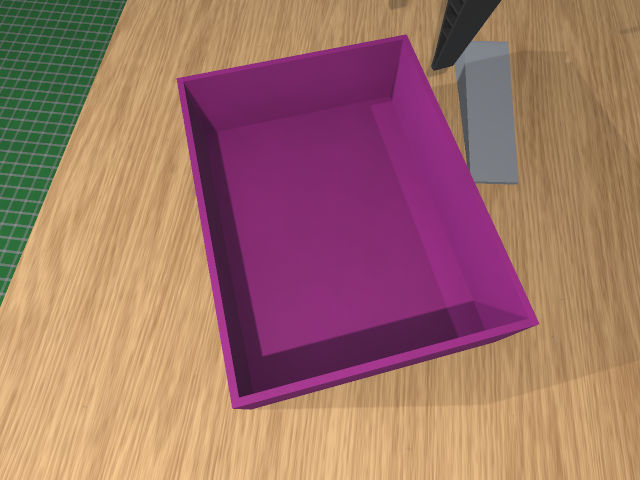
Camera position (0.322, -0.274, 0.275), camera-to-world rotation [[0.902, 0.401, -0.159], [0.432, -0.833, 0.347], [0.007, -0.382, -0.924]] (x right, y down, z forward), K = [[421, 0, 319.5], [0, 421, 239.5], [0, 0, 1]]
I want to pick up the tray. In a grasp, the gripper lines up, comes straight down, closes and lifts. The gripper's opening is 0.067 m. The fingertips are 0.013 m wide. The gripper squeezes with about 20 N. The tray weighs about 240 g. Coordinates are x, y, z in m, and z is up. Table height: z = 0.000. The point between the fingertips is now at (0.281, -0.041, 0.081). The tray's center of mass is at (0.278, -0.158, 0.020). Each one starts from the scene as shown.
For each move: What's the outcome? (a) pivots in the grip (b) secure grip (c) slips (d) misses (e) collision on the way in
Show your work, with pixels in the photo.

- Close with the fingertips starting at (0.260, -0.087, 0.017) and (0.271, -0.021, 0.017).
Open fingertips: (351, 130) and (397, 74)
Their height above the table: 0.017 m
Way in: clear.
The fingers overlap it by 0.043 m from their tips.
Width at the pads: 0.018 m
Once gripped, the pads press on it about 20° from head-on.
Weight: about 240 g
Center of mass: (333, 215), 0.126 m horizontally from the middle of where it's gripped
The pads can hold that.
Answer: b

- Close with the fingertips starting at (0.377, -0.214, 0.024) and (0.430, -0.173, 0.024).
Open fingertips: (447, 357) and (555, 333)
Their height above the table: 0.024 m
Way in: a finger hits the tray at (464, 344).
Answer: e

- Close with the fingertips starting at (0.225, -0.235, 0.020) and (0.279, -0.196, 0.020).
Open fingertips: (204, 282) and (310, 264)
Their height above the table: 0.020 m
Way in: clear.
The fingers overlap it by 0.039 m from their tips.
Width at the pads: 0.004 m
Once gripped, the pads press on it head-on.
Weight: about 240 g
Center of mass: (333, 215), 0.082 m horizontally from the middle of where it's gripped
The pads can hold that.
Answer: b

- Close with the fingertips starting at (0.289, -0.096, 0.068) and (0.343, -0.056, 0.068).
Open fingertips: (395, 105) and (499, 90)
Their height above the table: 0.068 m
Way in: clear.
Between the pads: nothing. They close 0.009 m short of it.
Answer: d

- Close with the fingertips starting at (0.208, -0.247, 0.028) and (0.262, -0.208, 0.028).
Open fingertips: (166, 283) and (276, 265)
Their height above the table: 0.028 m
Way in: clear.
The fingers overlap it by 0.031 m from their tips.
Width at the pads: 0.004 m
Once gripped, the pads press on it head-on.
Weight: about 240 g
Center of mass: (333, 215), 0.082 m horizontally from the middle of where it's gripped
The pads can hold that.
Answer: b

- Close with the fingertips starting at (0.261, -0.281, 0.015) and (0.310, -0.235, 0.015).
Open fingertips: (218, 378) and (326, 342)
Their height above the table: 0.015 m
Way in: clear.
The fingers overlap it by 0.044 m from their tips.
Width at the pads: 0.003 m
Once gripped, the pads press on it head-on.
Weight: about 240 g
Center of mass: (333, 215), 0.113 m horizontally from the middle of where it's gripped
The pads can hold that.
Answer: b
